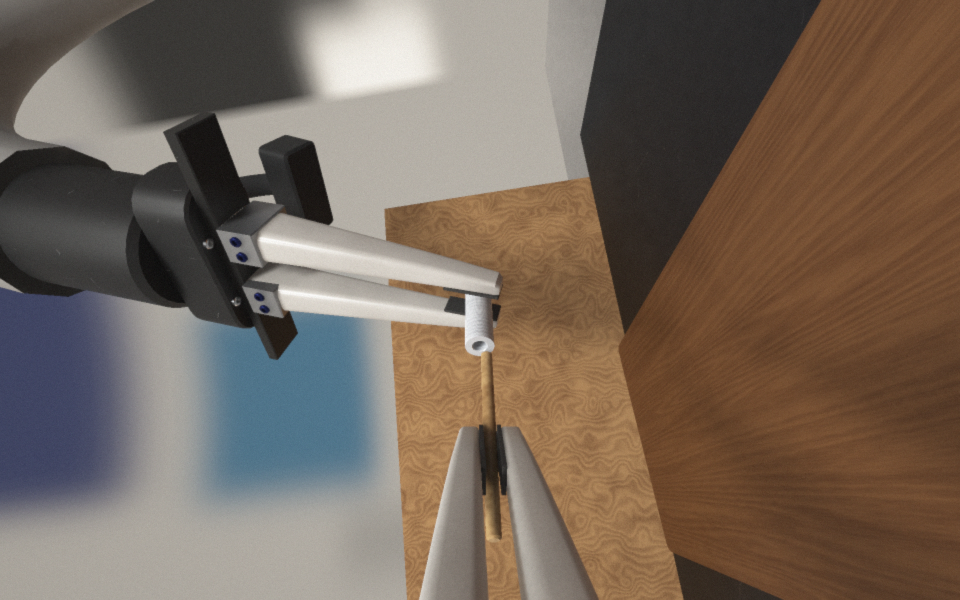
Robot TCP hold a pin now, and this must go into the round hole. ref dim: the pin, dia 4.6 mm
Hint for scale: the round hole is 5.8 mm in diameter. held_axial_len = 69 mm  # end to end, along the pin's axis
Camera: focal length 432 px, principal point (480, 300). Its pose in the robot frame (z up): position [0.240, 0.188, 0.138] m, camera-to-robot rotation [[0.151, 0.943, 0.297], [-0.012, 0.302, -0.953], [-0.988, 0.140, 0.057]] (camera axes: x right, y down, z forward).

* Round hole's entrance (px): (479, 346)
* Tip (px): (486, 353)
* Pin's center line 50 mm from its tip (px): (491, 475)
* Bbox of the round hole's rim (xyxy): [472, 341, 487, 351]
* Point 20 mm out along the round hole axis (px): (480, 388)
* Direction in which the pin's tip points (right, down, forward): [-0.02, -0.68, 0.74]
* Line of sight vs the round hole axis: 49 deg
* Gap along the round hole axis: 0.1 mm
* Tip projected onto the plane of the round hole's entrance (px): (486, 353)
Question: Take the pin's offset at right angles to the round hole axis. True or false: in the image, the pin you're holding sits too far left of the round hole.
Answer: False
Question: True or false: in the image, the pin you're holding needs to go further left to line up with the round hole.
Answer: True
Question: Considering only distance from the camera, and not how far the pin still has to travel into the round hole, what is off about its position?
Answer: It is too far from the camera
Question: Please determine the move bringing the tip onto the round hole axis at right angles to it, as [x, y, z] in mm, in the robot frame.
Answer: [-4.3, 2.0, 2.0]
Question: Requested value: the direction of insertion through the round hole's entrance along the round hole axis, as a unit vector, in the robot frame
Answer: [-0.42, -0.91, -0.03]
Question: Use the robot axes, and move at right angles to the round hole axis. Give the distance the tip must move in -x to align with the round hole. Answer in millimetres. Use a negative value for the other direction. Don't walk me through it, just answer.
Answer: 4.3
